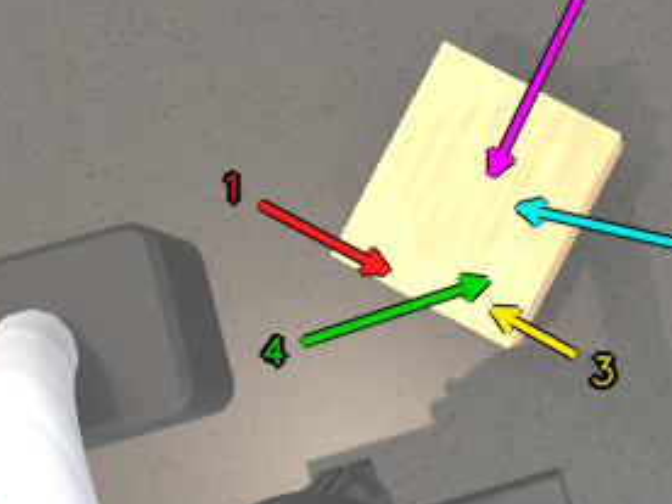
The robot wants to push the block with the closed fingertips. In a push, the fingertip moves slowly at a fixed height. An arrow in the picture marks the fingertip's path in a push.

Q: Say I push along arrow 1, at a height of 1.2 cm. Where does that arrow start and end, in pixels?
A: From (262, 205) to (384, 269)

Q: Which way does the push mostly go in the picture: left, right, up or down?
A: right

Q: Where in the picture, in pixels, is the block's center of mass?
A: (484, 199)

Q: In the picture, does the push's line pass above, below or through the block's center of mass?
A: Below it

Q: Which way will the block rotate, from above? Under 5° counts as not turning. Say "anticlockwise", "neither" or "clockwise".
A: anticlockwise
